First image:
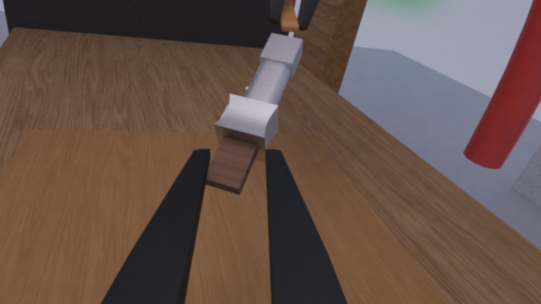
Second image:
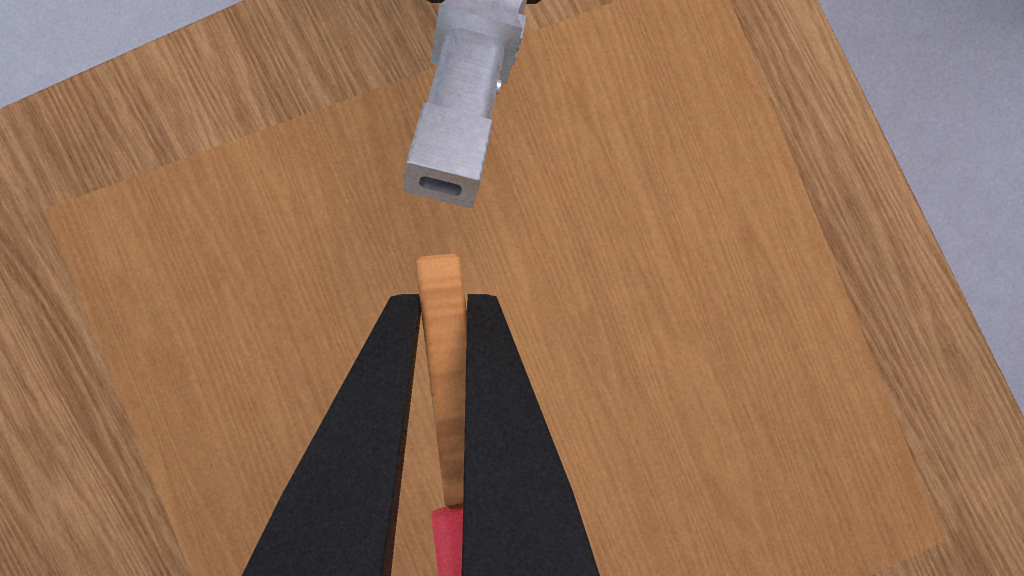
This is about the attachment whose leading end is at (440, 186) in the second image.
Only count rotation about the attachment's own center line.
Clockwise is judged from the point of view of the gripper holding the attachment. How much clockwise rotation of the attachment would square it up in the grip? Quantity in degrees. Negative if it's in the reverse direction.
3

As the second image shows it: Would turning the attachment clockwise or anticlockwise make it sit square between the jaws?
anticlockwise
